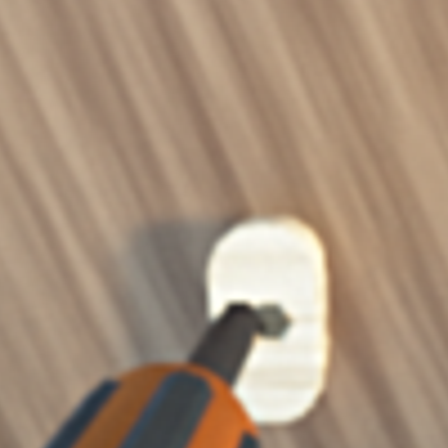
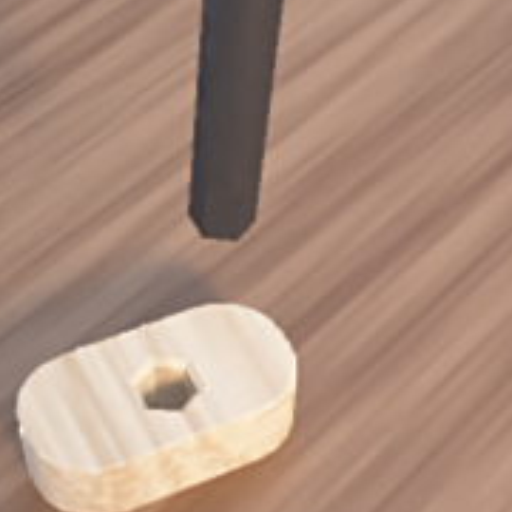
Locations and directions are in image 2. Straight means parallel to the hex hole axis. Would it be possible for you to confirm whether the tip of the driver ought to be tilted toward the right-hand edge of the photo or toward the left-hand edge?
It ought to be tilted toward the right-hand edge.
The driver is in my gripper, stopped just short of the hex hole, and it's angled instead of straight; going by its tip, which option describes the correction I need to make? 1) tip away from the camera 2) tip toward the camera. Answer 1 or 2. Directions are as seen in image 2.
2
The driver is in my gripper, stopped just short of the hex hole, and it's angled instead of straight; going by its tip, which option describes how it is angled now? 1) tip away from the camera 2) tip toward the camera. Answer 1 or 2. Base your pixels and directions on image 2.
1
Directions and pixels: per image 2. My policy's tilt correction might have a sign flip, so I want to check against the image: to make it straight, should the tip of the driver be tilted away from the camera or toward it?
The tip should be tilted toward the camera.
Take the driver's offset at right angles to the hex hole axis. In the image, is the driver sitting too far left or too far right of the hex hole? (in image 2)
Right
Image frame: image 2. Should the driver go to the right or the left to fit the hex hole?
It should go to the left.
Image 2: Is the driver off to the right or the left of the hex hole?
It's off to the right.
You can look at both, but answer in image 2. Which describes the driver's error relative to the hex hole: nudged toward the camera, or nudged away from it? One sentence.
It's nudged away from the camera.
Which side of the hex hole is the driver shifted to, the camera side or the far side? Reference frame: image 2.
The far side, 4.0 mm.
